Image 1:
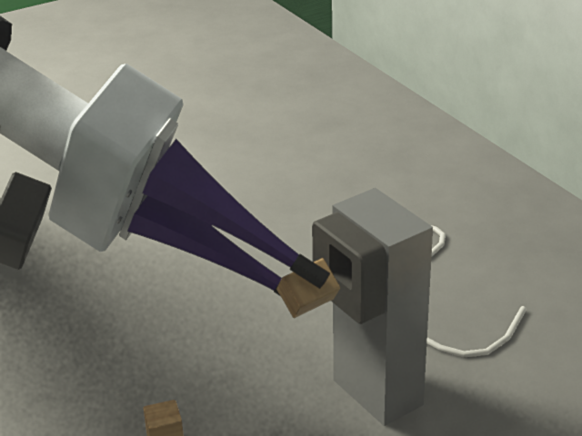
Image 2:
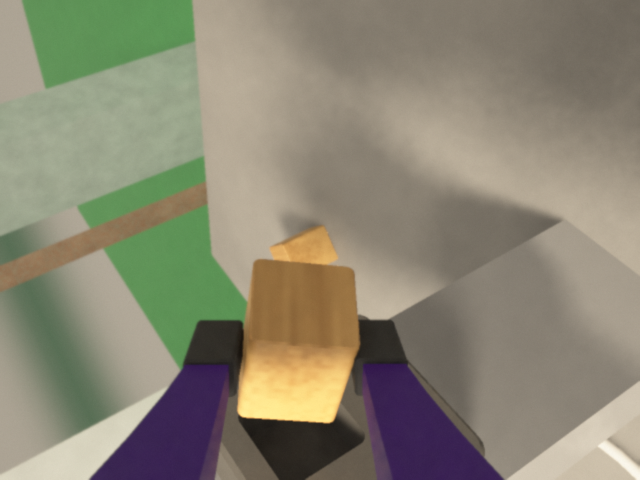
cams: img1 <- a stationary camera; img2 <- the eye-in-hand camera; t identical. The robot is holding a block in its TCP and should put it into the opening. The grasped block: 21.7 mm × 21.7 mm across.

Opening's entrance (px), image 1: (340, 266)
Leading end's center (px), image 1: (328, 278)
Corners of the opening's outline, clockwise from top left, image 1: (328, 242), (351, 260), (351, 291), (329, 273)
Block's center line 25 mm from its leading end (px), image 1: (292, 295)
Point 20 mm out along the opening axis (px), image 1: (313, 278)
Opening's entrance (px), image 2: (301, 426)
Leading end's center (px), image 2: (286, 378)
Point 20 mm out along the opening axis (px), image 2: (301, 379)
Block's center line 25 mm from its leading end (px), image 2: (302, 311)
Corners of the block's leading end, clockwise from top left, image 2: (242, 336), (331, 343), (335, 423), (236, 417)
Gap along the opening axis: 13.4 mm
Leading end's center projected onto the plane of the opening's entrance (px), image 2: (287, 409)
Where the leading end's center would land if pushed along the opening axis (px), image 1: (345, 270)
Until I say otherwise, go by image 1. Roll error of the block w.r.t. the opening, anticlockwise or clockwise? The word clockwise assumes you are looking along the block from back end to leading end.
Clockwise
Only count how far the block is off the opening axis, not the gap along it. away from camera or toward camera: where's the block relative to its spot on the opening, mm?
toward camera, 4.3 mm
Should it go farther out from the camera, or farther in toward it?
Farther out from the camera, 4.3 mm.
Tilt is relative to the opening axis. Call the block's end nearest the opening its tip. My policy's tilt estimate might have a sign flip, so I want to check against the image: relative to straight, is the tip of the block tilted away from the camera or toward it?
The tip is tilted toward the camera.
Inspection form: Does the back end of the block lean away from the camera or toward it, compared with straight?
The back end leans 8° away from the camera.
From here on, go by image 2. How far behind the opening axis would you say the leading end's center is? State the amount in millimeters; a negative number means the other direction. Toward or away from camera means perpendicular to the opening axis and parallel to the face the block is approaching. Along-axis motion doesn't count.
4.6
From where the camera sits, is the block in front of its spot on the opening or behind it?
behind
